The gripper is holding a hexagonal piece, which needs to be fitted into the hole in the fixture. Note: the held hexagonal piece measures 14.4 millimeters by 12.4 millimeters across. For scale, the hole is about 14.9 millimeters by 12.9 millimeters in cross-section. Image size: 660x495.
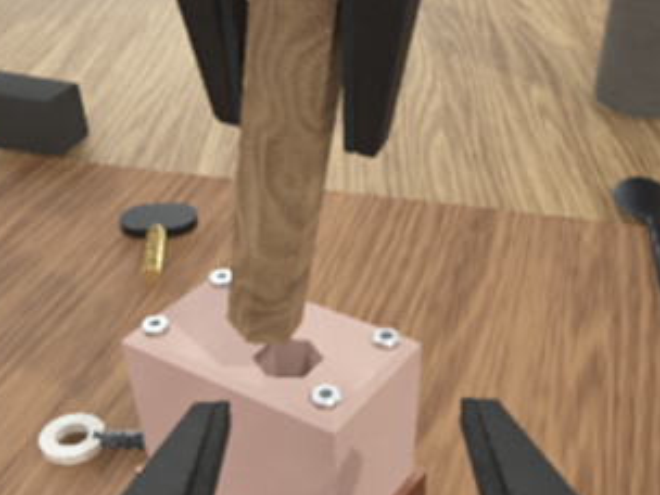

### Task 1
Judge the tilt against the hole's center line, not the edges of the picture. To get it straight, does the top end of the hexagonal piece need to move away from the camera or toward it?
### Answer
Away
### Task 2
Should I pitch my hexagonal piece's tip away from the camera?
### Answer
No.
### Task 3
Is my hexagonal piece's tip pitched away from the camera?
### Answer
Yes.
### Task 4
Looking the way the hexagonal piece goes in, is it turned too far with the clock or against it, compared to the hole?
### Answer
Against it
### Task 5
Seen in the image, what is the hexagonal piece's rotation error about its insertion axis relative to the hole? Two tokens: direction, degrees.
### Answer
anticlockwise 10
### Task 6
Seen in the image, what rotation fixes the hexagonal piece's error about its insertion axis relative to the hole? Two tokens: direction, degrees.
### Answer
clockwise 10
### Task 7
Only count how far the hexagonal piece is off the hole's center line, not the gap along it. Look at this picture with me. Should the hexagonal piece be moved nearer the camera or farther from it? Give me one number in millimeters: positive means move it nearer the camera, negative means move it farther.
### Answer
-4 mm
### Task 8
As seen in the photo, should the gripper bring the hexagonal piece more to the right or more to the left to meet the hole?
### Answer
It should bring it more to the right.
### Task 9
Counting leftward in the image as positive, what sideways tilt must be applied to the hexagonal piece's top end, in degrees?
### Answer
9°
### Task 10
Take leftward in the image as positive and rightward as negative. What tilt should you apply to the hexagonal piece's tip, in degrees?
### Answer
-9°
